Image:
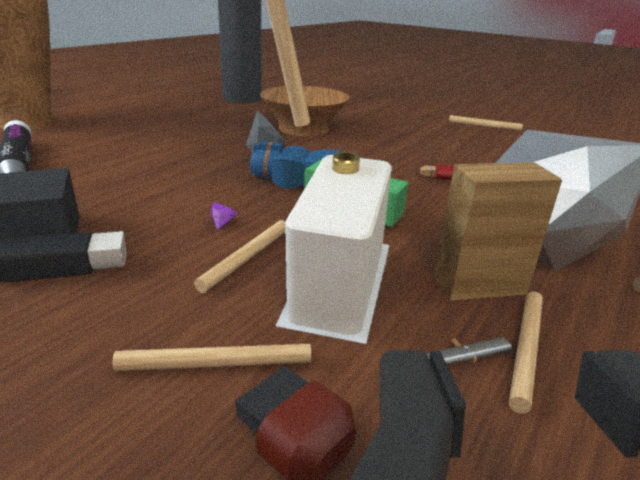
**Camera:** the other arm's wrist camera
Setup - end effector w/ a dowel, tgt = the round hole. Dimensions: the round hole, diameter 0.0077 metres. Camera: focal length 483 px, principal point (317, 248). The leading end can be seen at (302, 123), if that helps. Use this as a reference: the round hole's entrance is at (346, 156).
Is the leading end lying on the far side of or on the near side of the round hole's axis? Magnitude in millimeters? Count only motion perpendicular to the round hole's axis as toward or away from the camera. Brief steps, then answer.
Leading end at (302, 123), round hole at (346, 156)
Gap along the axis ≈ 9.2 mm
Pushed straight in, it lands at (302, 142)
Its miss has a component of 12.4 px to the far side
Scale that way ≈ 0.89 px/mm
Offset = 12.4 / 0.89 = 13.9 mm
Final answer: 13.9 mm to the far side
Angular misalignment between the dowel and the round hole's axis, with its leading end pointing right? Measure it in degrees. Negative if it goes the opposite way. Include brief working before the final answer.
Leading end at (302, 123)
30 mm back along its center line: (287, 54)
If it were straight, that would be at (302, 52)
The difference has a component of 15.4 px left
At about 2.42 px/mm, that's 15.4 / 2.42 = 6.4 mm
Its tail end leans asin(6.4 / 30) = 12° that way, so its leading end points right
Final answer: 12
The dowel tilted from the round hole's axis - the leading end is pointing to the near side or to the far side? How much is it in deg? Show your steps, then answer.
Leading end at (302, 123)
30 mm back along its center line: (287, 54)
If it were straight, that would be at (302, 52)
The difference has a component of 0.5 px to the near side
At about 0.59 px/mm, that's 0.5 / 0.59 = 0.8 mm
Its tail end leans asin(0.8 / 30) = 2° that way, so its leading end points to the far side
Final answer: 2° to the far side
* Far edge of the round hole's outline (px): (346, 152)
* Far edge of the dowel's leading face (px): (302, 120)
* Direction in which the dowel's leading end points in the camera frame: [0.19, 0.80, 0.58]
